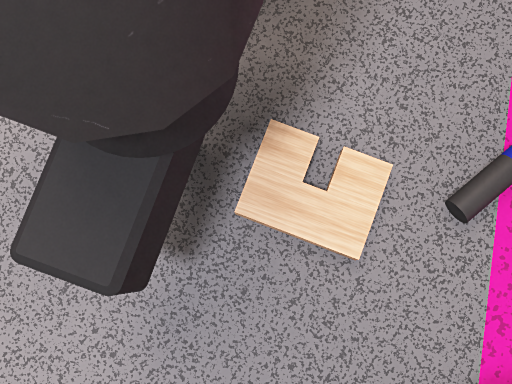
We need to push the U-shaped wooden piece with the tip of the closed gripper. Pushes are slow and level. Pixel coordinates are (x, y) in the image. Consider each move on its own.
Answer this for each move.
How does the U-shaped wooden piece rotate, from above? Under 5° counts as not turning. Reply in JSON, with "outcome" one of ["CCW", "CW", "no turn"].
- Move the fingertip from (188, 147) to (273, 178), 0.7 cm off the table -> {"outcome": "no turn"}
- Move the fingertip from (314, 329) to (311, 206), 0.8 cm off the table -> {"outcome": "no turn"}
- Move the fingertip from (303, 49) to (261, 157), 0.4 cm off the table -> {"outcome": "CCW"}
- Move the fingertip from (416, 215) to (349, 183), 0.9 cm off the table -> {"outcome": "CCW"}
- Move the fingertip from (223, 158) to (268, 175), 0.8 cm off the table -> {"outcome": "no turn"}
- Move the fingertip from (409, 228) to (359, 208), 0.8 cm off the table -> {"outcome": "no turn"}
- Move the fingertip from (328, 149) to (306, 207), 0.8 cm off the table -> {"outcome": "no turn"}
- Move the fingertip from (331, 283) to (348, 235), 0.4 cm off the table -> {"outcome": "CCW"}
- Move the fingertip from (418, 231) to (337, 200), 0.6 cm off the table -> {"outcome": "no turn"}
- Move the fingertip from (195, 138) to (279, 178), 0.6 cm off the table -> {"outcome": "no turn"}
